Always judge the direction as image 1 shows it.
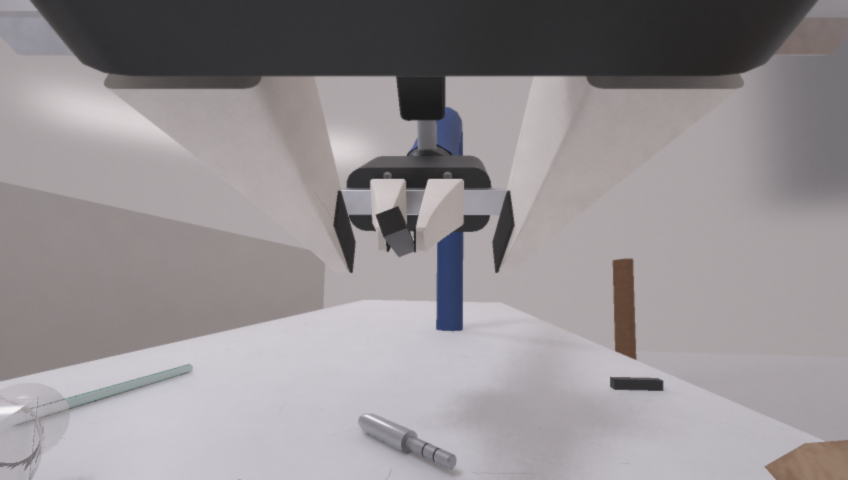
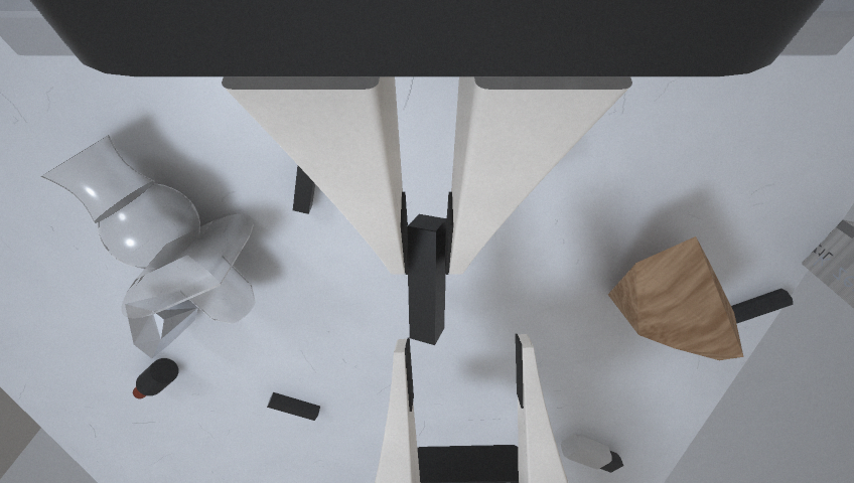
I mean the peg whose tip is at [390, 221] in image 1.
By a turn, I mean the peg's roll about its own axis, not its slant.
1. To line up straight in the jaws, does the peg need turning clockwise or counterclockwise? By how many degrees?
clockwise, 22.0°
